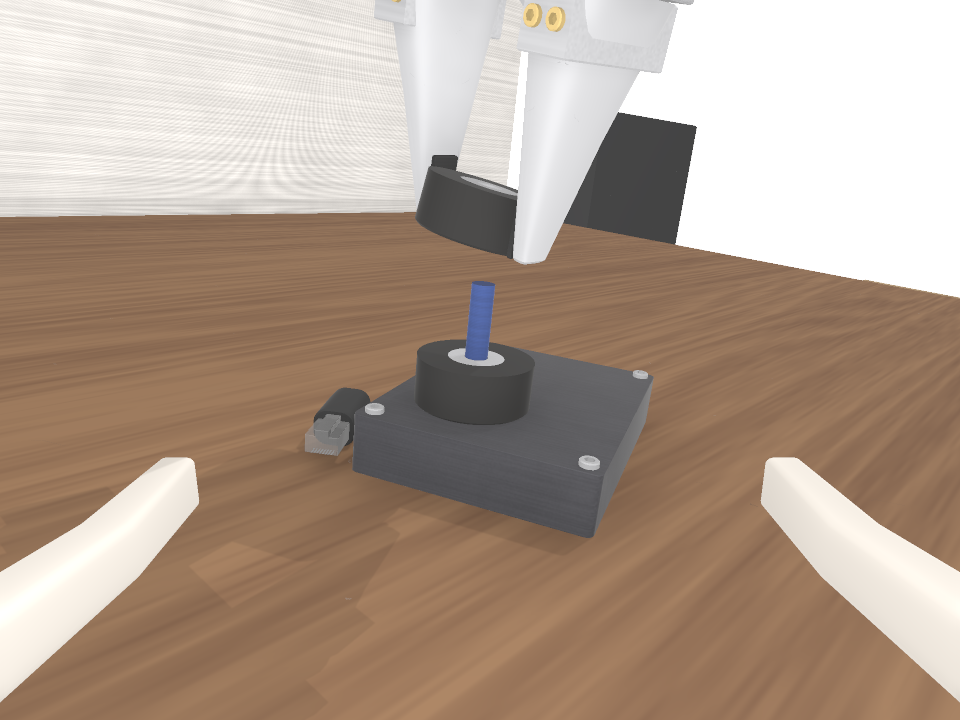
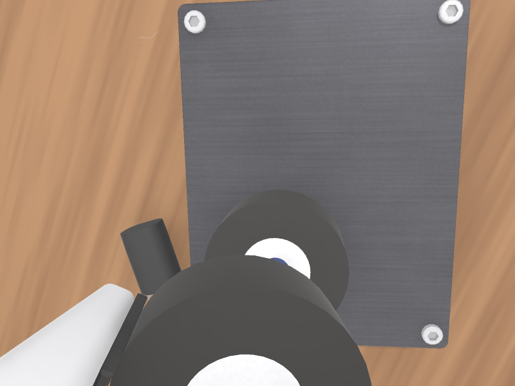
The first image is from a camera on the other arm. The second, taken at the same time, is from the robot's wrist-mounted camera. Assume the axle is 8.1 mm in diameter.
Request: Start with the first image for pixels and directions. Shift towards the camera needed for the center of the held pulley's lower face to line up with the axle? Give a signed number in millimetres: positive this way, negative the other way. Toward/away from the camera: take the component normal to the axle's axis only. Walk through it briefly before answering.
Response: The first image: leading end at [474, 237], axle at [483, 283]
The second image: leading end at [238, 357], axle at [267, 314]
Let g be the gap along the axis, d the offset away from the first image's camera, and s the offset to the right in the first image
s ≈ -4.6 mm
In the first image it looks 15.1 mm out along the axis: 0.98 g + 0.2 d = 15.1
In the second image it looks 9.0 mm out along the axis: 0.46 g - 0.76 d - 0.46 s = 9.0
Solving: g = 15.4 mm, d = 0.2 mm
Final answer: 0.2

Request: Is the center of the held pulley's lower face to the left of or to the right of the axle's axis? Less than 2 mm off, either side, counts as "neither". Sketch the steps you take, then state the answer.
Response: Leading end at [474, 237], axle at [483, 283]
Gap along the axis ≈ 15.4 mm
Pushed straight on, it lands at [470, 282]
Its miss has a component of 13.4 px to the left
Scale that way ≈ 2.93 px/mm
Offset = 13.4 / 2.93 = 4.6 mm
Final answer: left

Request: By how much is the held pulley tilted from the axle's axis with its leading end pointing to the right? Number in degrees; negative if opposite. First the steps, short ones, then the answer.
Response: Leading end at [474, 237]
10 mm back along its center line: [483, 208]
If it were straight, that would be at [477, 206]
The difference has a component of 6.0 px to the right
At about 3.03 px/mm, that's 6.0 / 3.03 = 2.0 mm
Its rear end leans asin(2.0 / 10) = 12° that way, so its leading end points to the left
Final answer: -12

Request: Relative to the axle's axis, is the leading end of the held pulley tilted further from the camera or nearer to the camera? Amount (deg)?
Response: 2° further

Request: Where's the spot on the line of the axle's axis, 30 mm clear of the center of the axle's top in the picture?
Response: [492, 193]

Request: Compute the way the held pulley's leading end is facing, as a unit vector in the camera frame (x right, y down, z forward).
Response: [-0.29, 0.90, 0.32]

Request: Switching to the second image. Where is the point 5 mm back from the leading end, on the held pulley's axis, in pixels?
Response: [239, 371]

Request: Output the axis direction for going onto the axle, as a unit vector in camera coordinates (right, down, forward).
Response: [0.10, -0.18, 0.98]

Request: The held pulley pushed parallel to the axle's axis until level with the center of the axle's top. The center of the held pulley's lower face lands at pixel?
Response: [248, 319]

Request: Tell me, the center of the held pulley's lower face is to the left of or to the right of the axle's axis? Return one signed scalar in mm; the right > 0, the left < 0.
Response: -3.9

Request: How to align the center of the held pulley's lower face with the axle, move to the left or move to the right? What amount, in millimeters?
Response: 3.9 mm right
